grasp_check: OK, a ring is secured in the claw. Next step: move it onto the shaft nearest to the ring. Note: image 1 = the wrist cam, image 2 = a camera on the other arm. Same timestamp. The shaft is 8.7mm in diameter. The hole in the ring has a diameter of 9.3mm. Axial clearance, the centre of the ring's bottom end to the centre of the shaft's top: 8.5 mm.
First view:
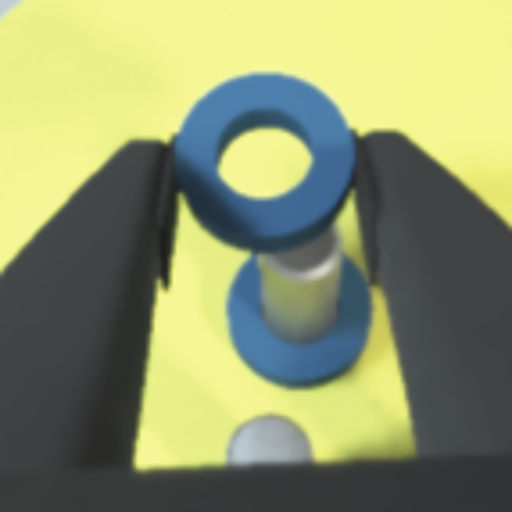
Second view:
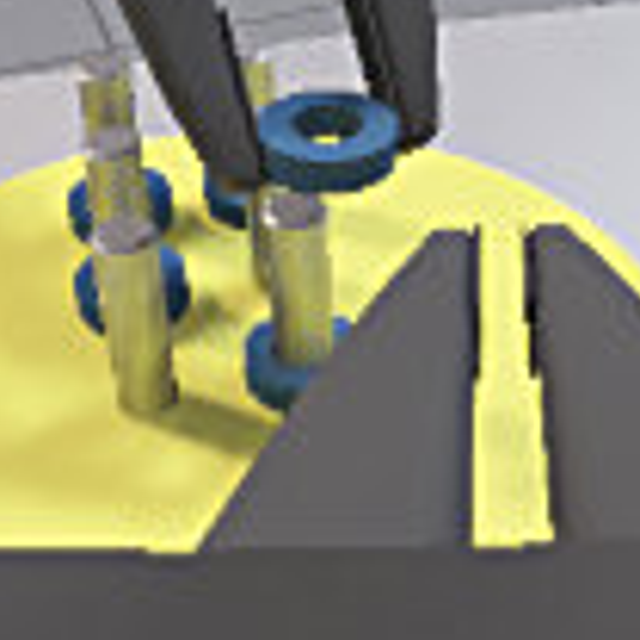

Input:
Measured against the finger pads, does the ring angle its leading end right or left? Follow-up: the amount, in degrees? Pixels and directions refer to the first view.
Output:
2 deg right
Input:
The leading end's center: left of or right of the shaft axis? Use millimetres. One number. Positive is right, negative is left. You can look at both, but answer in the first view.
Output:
-3.5
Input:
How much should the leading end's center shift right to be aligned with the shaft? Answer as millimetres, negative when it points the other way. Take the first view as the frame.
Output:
3.5
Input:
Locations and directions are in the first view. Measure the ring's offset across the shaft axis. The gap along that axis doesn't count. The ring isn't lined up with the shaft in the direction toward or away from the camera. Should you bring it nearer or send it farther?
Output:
Nearer
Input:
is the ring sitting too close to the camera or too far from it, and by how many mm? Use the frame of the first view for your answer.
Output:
too far from the camera, 3.9 mm
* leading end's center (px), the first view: [266, 172]
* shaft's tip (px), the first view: [301, 238]
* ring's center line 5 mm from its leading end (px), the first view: [263, 152]
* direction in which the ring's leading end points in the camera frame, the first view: [0.06, 0.43, 0.90]
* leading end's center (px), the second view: [327, 159]
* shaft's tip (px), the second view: [294, 206]
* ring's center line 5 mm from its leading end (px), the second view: [327, 124]
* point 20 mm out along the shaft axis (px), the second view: [286, 69]
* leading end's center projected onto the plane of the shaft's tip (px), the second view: [329, 216]
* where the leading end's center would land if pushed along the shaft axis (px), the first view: [267, 203]
